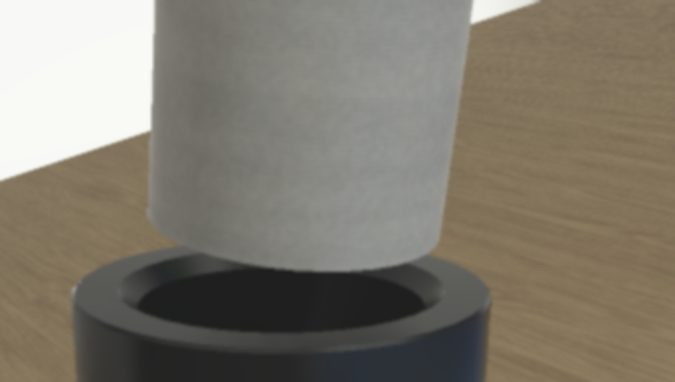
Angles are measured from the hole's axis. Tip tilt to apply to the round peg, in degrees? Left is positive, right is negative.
-5°
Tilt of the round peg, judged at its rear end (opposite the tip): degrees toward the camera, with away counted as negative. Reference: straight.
5°
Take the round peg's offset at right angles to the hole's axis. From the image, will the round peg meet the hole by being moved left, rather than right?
Yes
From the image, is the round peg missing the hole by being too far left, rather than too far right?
No
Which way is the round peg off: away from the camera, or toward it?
toward
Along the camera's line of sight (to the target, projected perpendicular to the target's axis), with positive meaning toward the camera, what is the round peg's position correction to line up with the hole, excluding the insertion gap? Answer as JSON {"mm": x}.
{"mm": -3.2}
